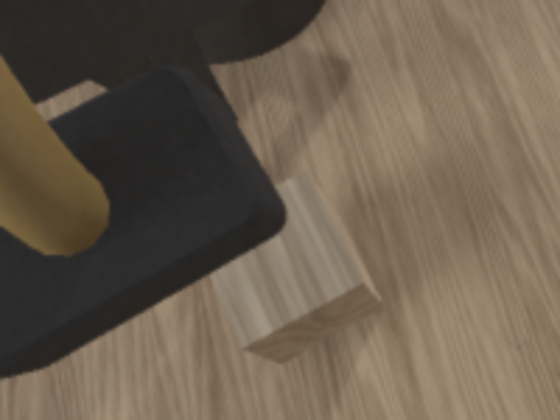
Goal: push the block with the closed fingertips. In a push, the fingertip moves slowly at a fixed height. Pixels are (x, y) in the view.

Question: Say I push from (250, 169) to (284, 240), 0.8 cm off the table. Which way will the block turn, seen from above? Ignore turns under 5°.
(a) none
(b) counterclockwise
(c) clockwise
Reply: a
